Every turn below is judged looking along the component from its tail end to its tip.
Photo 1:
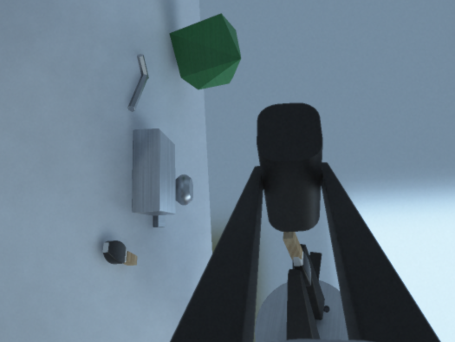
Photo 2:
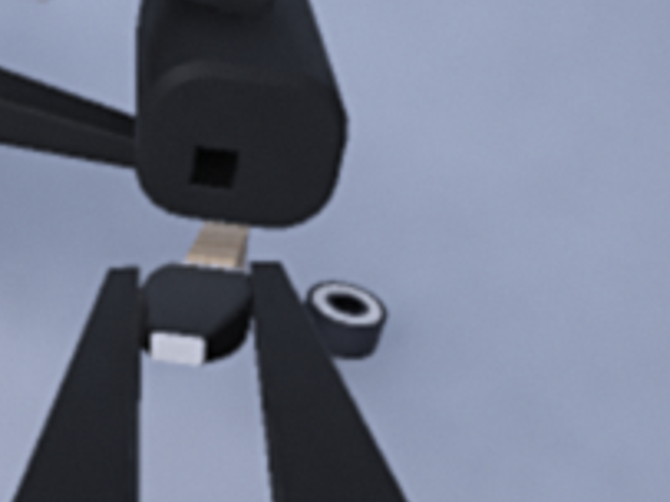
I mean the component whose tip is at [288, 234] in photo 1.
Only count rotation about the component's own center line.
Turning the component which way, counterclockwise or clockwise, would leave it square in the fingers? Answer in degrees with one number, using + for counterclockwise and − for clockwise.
7.8
